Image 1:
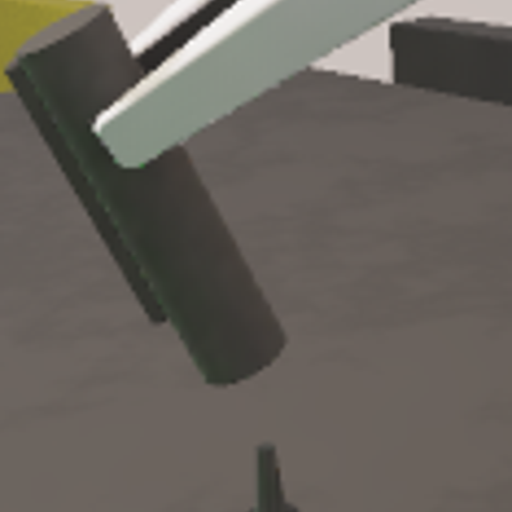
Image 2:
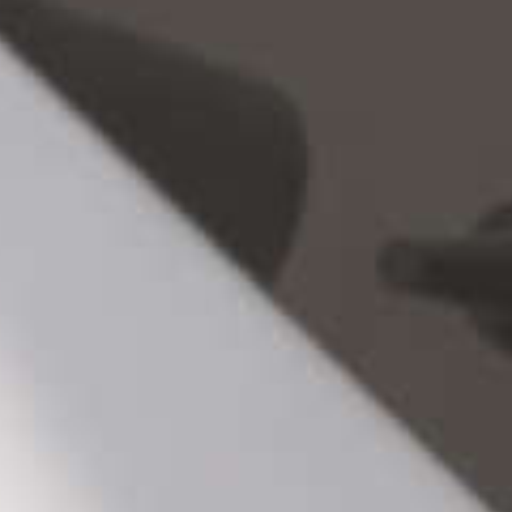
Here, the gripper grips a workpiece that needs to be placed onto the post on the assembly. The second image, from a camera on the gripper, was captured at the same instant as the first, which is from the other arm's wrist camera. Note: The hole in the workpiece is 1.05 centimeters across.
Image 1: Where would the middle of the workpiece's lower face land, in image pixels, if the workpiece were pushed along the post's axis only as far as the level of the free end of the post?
(255, 446)
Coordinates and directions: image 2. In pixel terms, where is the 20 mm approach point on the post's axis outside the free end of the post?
(139, 241)
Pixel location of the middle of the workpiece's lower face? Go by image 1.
(246, 358)
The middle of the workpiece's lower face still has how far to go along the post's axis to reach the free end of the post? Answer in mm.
14.0 mm
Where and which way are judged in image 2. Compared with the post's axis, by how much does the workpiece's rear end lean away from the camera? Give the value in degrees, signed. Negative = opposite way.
18
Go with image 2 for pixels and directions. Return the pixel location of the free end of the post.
(399, 265)
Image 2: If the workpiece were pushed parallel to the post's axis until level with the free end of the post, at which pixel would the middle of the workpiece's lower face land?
(397, 232)
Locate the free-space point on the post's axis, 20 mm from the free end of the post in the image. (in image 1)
(251, 320)
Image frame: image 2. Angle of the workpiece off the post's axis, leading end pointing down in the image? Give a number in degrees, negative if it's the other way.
13
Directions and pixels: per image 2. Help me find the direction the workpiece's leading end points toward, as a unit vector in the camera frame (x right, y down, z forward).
[0.89, 0.32, 0.32]
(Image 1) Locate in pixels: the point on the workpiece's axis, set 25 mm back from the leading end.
(165, 214)
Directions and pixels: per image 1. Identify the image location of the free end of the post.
(265, 447)
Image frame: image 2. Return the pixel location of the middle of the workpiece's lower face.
(221, 214)
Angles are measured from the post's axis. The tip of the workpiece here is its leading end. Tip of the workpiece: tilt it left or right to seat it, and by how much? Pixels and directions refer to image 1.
Left by 21°
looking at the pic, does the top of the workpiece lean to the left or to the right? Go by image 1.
left
